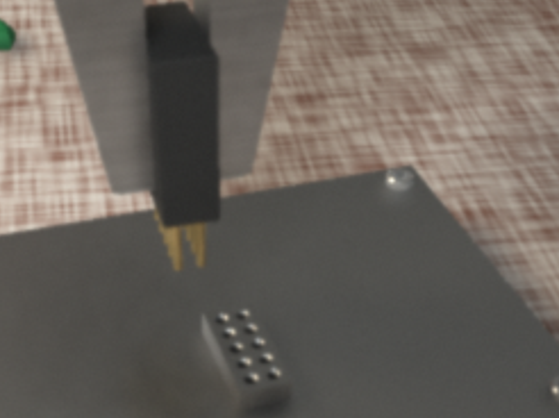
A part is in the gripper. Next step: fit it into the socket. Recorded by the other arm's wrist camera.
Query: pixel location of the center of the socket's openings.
(246, 346)
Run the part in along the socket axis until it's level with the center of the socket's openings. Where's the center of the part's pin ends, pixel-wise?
(179, 298)
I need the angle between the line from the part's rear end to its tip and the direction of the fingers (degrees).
0°
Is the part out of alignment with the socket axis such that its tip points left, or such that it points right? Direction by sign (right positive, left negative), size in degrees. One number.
3
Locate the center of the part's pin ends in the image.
(179, 240)
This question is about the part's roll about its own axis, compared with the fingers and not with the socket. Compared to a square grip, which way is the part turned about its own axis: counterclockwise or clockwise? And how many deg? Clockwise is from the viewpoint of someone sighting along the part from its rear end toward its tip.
0°
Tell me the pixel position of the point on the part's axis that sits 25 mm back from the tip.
(172, 70)
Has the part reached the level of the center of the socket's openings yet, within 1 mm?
no
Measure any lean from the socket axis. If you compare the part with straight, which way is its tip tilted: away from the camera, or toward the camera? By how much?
Toward the camera, 3 degrees
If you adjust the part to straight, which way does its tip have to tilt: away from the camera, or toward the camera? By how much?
Away from the camera, 3 degrees
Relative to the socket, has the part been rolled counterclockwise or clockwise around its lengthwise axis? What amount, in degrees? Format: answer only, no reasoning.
clockwise, 4°
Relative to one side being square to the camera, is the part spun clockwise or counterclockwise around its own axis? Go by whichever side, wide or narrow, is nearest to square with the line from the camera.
counterclockwise
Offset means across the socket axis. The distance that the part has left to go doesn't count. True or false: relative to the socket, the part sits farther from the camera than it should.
True
